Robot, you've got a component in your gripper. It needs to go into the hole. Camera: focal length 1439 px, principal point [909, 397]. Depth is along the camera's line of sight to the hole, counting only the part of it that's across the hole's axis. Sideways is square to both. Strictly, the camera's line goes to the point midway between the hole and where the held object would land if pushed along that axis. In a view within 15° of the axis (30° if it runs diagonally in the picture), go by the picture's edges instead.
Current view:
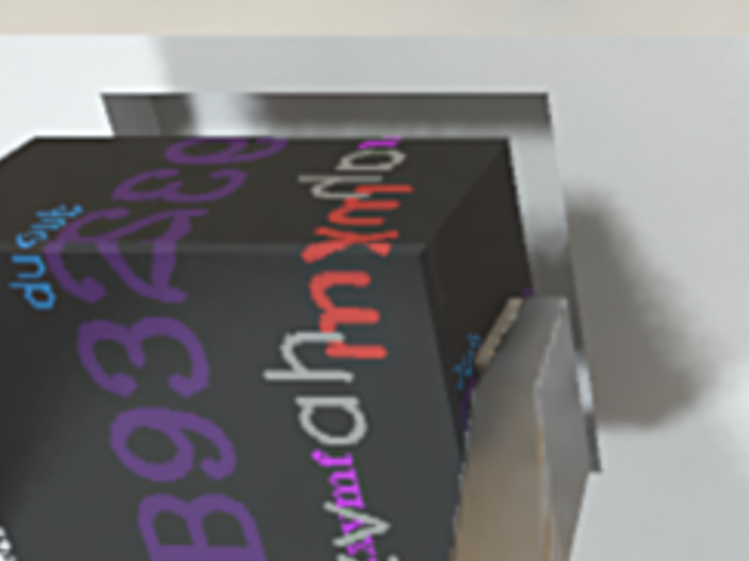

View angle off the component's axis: 37°
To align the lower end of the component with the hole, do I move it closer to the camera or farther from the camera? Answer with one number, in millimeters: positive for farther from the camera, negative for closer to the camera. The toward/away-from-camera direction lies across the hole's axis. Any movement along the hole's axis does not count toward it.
0.2
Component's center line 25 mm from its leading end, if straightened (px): [236, 458]
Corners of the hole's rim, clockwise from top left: [98, 91], [547, 92], [602, 472], [215, 468]
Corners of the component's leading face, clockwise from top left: [46, 139], [505, 141], [567, 522], [173, 517]
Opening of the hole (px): [368, 295]
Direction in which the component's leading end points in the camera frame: [0.04, -0.51, 0.86]
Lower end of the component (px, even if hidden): [325, 344]
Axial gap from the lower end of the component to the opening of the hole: 14.0 mm
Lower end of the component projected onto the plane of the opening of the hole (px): [366, 292]
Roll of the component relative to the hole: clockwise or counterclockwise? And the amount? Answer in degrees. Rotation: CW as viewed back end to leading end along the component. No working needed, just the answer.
0°
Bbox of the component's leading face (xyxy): [46, 139, 567, 522]
